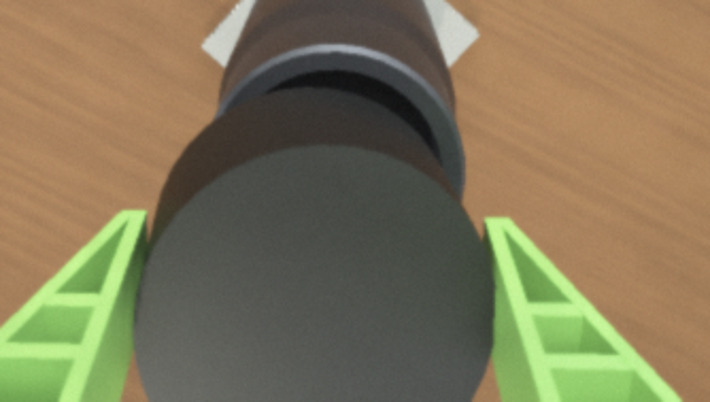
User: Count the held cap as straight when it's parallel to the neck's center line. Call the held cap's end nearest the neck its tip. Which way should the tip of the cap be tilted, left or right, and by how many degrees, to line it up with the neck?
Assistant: Right, 7 degrees
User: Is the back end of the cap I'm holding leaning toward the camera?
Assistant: Yes.
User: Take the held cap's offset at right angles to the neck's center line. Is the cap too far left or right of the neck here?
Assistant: left
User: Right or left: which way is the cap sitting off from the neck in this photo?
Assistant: left
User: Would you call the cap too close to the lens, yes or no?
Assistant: No
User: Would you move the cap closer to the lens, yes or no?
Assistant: Yes
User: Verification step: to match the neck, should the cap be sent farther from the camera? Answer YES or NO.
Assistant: NO
